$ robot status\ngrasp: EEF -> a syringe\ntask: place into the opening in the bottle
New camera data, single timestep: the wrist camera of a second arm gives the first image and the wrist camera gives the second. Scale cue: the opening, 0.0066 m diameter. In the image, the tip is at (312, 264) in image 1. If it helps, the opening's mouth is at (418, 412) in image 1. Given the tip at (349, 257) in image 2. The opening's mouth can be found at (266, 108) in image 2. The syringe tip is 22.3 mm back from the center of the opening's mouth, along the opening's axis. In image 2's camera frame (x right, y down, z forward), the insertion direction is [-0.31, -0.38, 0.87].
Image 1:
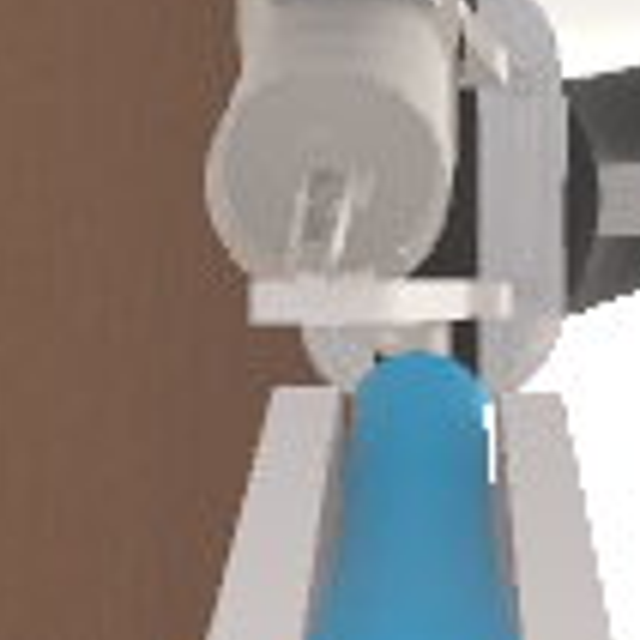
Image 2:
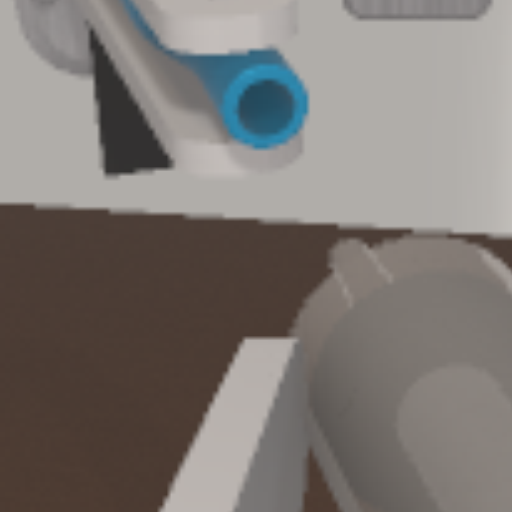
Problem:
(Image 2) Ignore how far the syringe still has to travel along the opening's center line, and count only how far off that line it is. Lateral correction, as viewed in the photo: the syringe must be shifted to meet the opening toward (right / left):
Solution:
Left
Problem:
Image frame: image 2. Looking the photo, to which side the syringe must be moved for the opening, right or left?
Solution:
Left
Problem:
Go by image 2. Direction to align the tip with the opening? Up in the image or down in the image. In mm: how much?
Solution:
9 mm up
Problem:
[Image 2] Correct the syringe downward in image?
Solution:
No
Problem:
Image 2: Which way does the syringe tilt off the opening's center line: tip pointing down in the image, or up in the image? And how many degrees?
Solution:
0°
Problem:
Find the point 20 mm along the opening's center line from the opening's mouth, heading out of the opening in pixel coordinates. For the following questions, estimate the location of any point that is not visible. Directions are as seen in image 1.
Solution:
(421, 314)
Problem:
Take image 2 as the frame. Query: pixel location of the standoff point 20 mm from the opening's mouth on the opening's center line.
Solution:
(306, 170)
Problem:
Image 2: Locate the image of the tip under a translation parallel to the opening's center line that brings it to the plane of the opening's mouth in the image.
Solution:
(300, 180)
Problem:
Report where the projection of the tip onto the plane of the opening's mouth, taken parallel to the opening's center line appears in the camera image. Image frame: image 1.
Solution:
(292, 366)
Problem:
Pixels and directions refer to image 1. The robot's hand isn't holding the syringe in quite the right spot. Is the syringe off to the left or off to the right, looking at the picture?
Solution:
It's off to the left.
